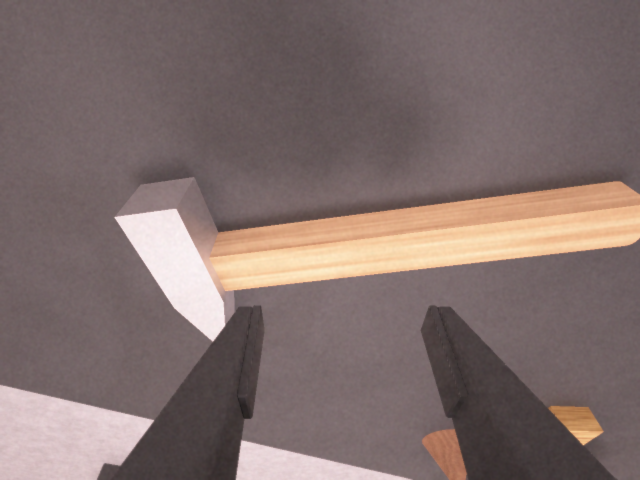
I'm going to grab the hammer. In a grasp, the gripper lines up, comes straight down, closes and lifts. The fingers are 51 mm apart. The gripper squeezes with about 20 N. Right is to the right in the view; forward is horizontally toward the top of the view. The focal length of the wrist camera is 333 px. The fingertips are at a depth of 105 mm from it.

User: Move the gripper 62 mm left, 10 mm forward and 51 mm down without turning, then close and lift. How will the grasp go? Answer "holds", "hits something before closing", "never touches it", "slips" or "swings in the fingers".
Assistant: holds

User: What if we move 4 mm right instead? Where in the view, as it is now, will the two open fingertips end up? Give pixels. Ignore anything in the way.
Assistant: (277, 316) and (437, 316)

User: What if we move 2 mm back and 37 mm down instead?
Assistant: (274, 245) and (399, 245)

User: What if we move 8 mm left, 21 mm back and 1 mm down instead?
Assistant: (247, 351) and (389, 351)

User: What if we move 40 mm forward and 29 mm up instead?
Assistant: (217, 305) and (512, 306)
